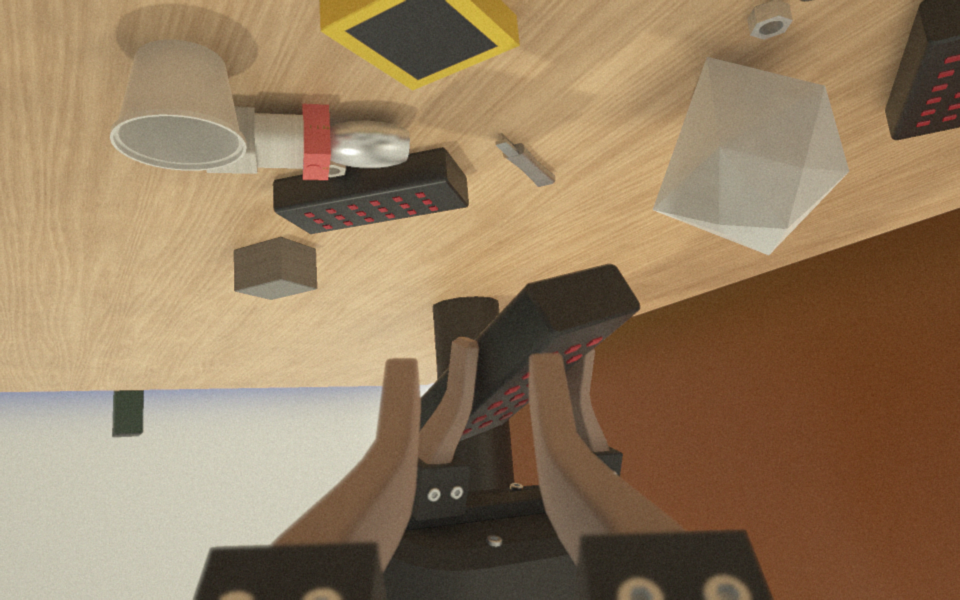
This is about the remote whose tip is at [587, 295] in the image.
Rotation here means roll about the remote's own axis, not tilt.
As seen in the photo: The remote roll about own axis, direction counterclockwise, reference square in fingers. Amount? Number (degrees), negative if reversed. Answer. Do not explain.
16
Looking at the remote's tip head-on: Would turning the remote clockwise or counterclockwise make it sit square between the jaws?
clockwise
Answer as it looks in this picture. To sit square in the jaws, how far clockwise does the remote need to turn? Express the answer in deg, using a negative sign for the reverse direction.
16
